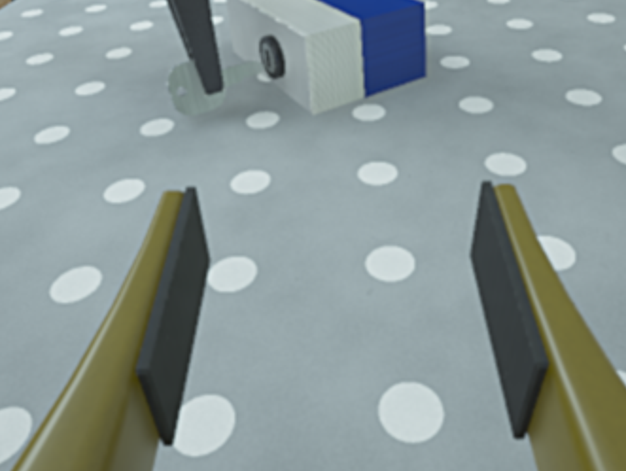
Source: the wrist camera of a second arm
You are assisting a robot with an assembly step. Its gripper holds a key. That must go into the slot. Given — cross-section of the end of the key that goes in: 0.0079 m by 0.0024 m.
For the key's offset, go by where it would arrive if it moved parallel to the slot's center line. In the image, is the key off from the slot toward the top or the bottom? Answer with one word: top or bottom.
bottom
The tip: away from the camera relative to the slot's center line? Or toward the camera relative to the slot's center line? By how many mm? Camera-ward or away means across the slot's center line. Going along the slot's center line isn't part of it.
Hard to tell from this view: somewhere between 10.0 mm toward and 1.0 mm away. A closer look or another angle would help.
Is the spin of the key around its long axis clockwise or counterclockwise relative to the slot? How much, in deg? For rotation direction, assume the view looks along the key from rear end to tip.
Hard to tell from this view: somewhere between 6 degrees clockwise and 44 degrees counterclockwise. I'd look again from closer, or from another side.
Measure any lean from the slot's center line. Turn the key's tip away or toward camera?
away
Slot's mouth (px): (268, 58)
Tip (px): (263, 66)
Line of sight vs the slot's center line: 70 degrees
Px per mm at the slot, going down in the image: 2.2
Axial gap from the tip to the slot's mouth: 4.2 mm
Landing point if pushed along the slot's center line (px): (271, 64)
